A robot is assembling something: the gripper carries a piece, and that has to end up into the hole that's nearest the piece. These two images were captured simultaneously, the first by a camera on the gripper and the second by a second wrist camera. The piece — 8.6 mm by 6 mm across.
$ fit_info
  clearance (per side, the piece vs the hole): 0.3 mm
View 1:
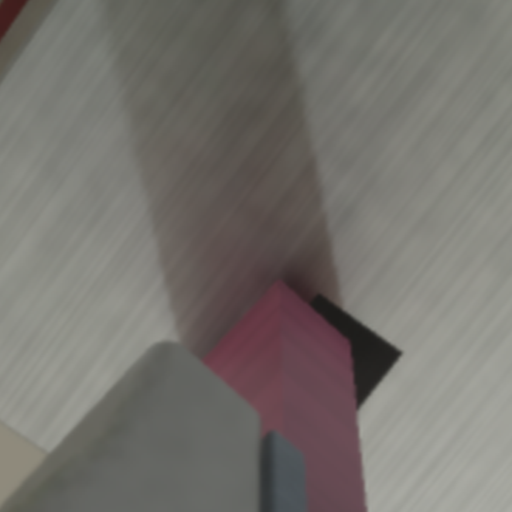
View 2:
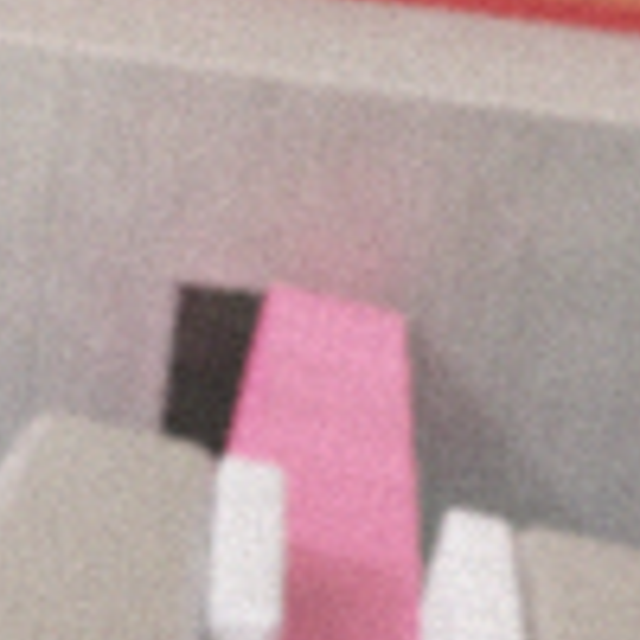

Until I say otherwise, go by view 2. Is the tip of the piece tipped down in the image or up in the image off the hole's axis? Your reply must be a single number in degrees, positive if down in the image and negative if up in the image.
-4
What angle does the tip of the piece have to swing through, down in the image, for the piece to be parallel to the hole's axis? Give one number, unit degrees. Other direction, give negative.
+4
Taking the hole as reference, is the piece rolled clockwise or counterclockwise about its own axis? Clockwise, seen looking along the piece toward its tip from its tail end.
Clockwise
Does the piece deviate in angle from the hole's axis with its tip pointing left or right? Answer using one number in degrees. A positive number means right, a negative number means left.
0
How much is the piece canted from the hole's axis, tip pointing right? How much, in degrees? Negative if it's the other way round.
0
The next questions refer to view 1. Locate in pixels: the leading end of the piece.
(267, 358)
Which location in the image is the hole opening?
(317, 378)
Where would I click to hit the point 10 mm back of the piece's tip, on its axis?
(268, 407)
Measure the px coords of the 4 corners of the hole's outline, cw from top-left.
(318, 292), (404, 352), (316, 463), (231, 404)
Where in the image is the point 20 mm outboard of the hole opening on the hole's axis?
(310, 501)
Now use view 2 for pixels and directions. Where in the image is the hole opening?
(237, 389)
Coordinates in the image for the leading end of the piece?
(313, 387)
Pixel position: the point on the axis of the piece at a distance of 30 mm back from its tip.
(312, 618)
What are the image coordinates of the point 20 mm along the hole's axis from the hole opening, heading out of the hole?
(232, 502)
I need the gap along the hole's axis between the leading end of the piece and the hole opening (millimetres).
0.5 mm
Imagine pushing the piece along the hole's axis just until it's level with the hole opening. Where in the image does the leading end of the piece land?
(313, 385)
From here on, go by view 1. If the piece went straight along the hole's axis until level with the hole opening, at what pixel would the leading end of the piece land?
(267, 356)
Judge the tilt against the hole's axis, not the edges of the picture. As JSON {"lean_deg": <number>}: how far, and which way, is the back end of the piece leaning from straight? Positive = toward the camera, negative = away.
{"lean_deg": 3}
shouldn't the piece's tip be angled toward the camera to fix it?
yes
